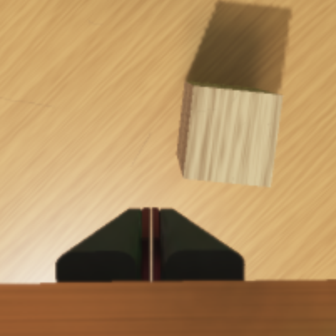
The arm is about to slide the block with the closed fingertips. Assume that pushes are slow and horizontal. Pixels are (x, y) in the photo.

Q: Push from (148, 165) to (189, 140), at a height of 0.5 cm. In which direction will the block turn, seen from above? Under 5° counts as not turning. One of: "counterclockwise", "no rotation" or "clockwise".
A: counterclockwise
